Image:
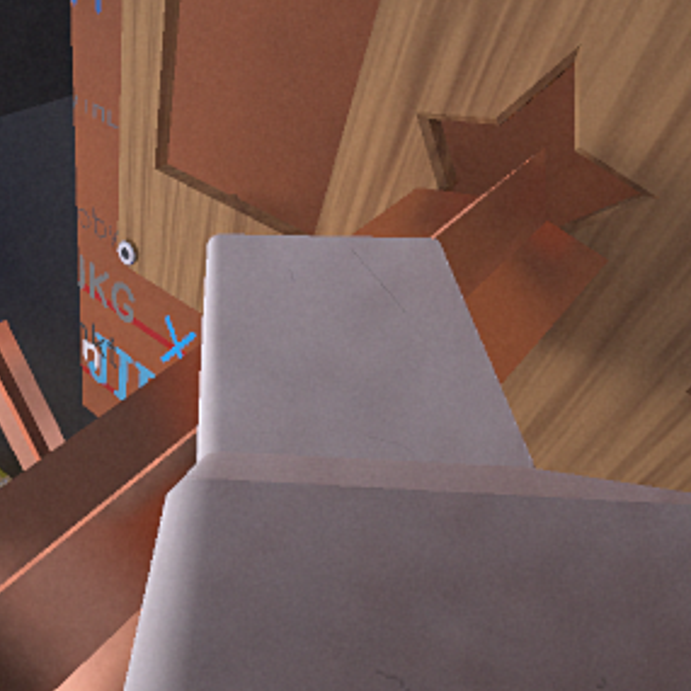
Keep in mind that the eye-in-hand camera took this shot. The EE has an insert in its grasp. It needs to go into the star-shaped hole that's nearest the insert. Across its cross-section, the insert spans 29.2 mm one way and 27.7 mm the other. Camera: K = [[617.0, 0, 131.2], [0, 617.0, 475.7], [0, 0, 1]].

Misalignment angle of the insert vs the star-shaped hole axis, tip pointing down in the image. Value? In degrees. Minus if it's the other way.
-2

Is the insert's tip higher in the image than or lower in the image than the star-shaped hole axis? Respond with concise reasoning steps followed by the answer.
Tip at (491, 249), star-shaped hole at (506, 191)
Gap along the axis ≈ 2.3 mm
Pushed straight in, it lands at (498, 245)
Its miss has a component of 53.1 px down in the image
Scale that way ≈ 6.99 px/mm
Offset = 53.1 / 6.99 = 7.6 mm
Answer: lower

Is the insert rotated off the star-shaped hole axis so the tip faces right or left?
left
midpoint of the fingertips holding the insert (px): (283, 411)
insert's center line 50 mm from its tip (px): (309, 416)
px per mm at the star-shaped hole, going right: 6.9
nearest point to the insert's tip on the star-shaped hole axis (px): (499, 196)
